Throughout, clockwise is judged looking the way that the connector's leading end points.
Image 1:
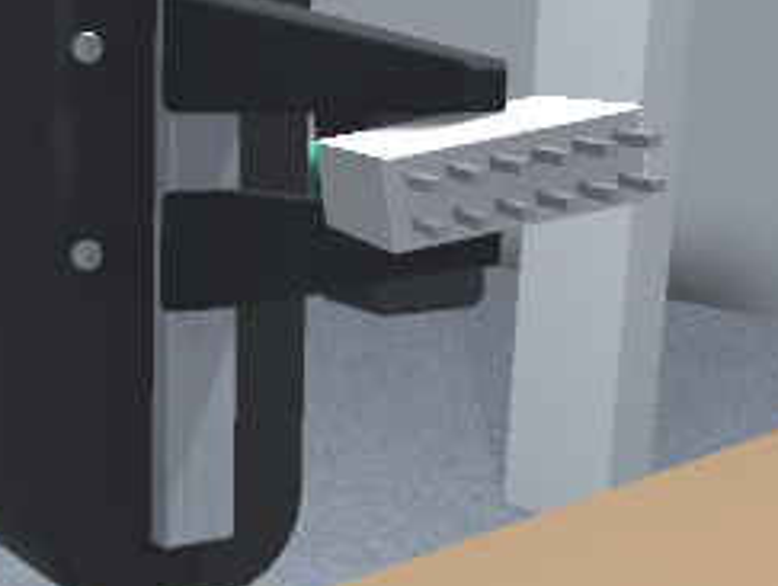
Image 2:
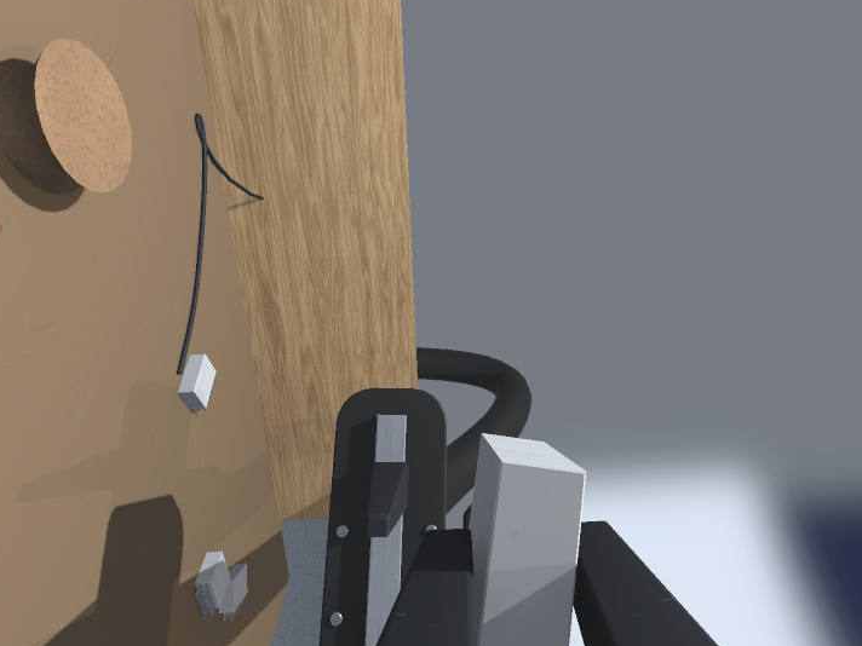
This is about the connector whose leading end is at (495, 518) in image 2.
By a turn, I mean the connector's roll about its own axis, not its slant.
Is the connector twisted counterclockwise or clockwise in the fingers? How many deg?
11° clockwise
